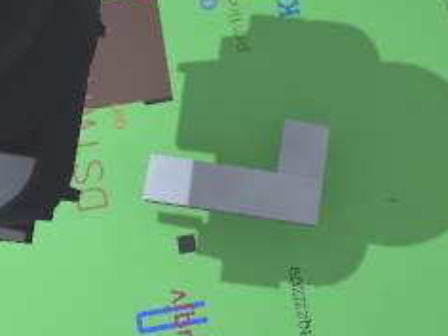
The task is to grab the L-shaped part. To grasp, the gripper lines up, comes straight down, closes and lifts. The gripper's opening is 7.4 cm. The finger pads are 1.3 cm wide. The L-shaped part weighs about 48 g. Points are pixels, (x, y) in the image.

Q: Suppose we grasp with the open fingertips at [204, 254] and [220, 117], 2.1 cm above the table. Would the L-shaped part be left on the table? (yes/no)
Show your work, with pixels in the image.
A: Way in: clear.
Between the pads: nothing. They close 0.4 cm short of it.
Answer: yes
